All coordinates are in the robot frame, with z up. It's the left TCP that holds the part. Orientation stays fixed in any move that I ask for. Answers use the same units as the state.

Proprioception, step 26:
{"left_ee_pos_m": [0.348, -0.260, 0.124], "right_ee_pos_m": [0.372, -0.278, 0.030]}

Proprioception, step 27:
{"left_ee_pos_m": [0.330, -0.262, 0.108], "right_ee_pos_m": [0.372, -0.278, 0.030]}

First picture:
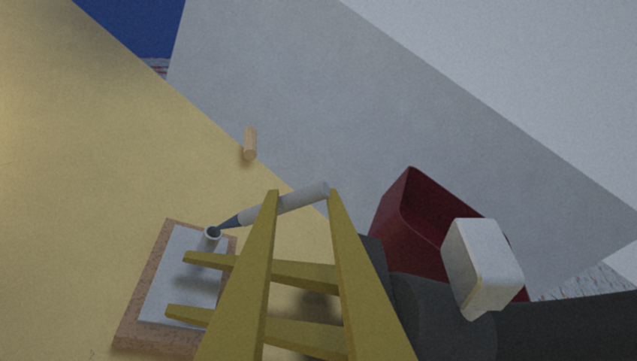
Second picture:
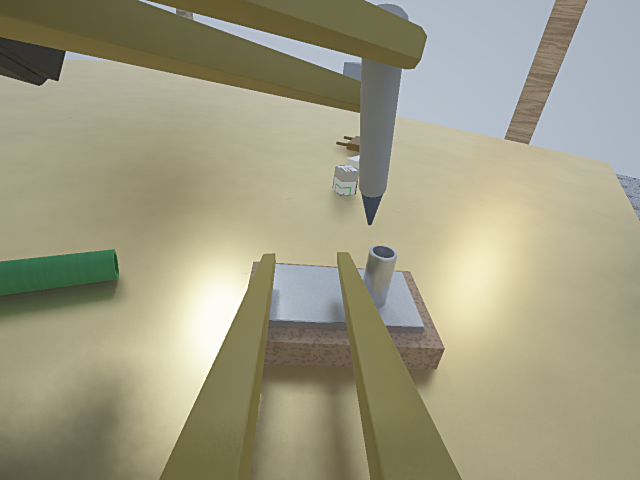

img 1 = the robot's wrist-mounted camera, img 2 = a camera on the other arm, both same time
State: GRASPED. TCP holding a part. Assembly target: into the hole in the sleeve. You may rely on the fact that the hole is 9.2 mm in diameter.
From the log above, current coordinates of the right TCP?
[0.372, -0.278, 0.030]

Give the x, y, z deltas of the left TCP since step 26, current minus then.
[-0.018, -0.002, -0.016]
